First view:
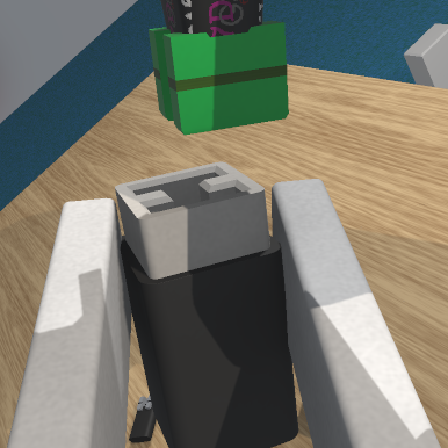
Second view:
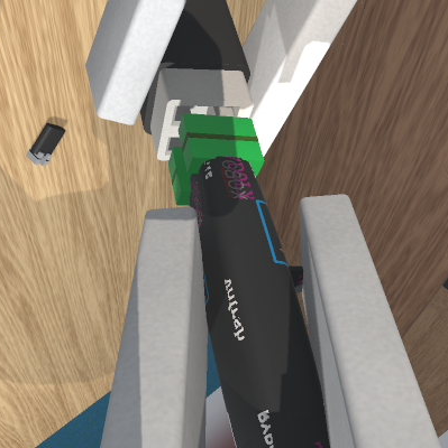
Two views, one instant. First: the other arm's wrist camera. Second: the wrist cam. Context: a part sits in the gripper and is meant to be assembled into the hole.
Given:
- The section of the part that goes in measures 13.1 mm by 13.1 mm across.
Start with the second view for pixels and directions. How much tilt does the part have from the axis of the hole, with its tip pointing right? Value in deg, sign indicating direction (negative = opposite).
1
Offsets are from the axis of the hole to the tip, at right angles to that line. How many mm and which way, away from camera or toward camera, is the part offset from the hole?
11 mm toward the camera.
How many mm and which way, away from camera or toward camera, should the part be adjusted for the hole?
11 mm away from the camera.
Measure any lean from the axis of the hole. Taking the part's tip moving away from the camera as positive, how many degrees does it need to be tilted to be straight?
-2°
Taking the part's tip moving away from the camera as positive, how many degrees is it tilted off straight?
2°
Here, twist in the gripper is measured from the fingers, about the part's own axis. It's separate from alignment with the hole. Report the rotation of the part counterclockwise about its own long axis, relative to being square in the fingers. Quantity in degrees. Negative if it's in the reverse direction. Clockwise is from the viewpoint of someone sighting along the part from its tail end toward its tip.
-21
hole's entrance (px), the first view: (185, 187)
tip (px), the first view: (221, 117)
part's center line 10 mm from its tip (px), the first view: (213, 32)
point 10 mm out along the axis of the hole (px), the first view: (174, 119)
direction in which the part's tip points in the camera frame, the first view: [0.09, 0.89, 0.44]
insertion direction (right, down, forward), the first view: [0.13, 0.89, 0.44]
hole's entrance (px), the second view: (204, 131)
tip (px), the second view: (208, 139)
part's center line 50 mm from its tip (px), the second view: (269, 387)
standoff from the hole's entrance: 11 mm
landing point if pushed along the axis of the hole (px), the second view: (196, 96)
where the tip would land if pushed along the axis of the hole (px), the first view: (231, 200)
